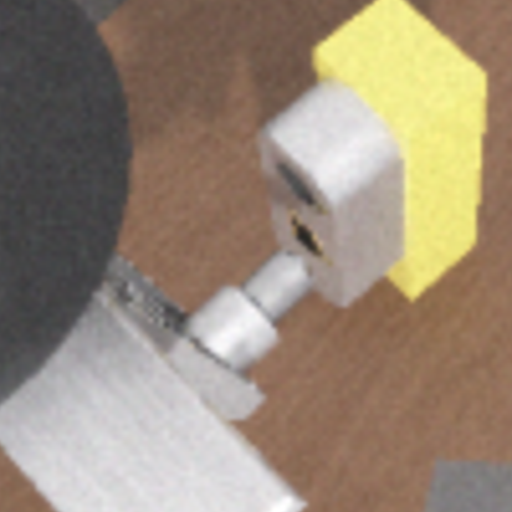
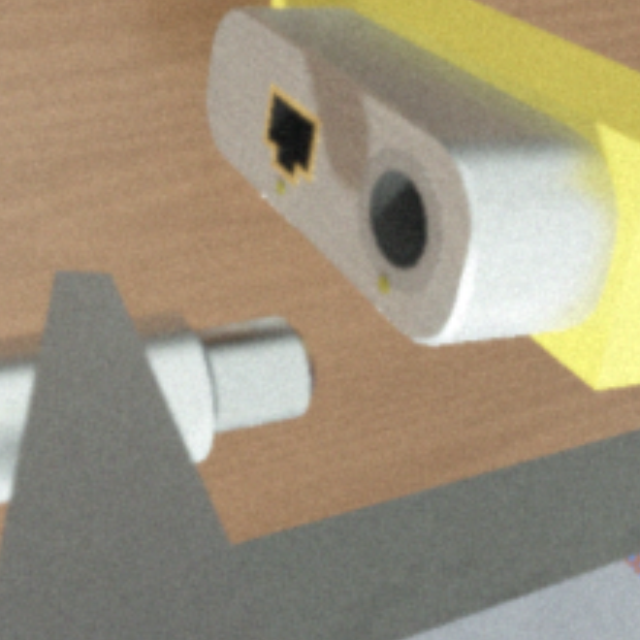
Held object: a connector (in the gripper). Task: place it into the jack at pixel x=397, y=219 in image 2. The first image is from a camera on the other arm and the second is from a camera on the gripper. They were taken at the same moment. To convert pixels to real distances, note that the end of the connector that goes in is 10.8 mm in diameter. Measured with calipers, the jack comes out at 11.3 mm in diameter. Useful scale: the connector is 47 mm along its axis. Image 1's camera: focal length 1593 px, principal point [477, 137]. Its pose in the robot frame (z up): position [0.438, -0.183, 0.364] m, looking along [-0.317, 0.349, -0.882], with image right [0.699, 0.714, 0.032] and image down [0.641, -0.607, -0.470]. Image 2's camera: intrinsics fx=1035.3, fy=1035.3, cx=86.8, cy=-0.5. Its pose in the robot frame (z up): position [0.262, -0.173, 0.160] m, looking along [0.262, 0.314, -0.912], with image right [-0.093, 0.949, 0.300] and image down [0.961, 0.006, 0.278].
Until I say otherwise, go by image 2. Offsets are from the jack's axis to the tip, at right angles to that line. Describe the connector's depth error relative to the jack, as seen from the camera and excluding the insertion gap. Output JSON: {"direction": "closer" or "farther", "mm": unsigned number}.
{"direction": "farther", "mm": 6.1}

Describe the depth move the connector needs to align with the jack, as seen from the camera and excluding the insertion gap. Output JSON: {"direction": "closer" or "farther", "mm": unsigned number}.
{"direction": "closer", "mm": 6.1}

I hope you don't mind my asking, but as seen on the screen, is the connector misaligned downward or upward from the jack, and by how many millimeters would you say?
Downward, 14.6 mm

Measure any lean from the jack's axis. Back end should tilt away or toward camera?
toward

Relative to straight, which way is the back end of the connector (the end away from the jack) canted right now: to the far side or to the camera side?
Far side

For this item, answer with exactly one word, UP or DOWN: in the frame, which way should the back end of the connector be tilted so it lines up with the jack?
UP
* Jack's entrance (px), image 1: [295, 183]
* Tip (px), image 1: [301, 264]
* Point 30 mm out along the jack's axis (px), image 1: [182, 276]
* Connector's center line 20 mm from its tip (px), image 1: [228, 334]
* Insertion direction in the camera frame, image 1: [0.71, -0.61, 0.35]
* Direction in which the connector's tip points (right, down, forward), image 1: [0.66, -0.65, 0.37]
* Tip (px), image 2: [298, 363]
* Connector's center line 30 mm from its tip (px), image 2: [41, 409]
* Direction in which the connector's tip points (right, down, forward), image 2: [0.95, -0.06, 0.29]
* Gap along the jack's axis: 0.0120 m
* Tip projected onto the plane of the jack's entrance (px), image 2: [389, 352]
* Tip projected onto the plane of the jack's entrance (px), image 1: [345, 227]

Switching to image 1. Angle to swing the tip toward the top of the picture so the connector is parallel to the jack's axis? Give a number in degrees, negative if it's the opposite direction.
-4

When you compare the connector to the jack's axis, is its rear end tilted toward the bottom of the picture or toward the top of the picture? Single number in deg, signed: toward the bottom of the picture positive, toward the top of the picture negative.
4
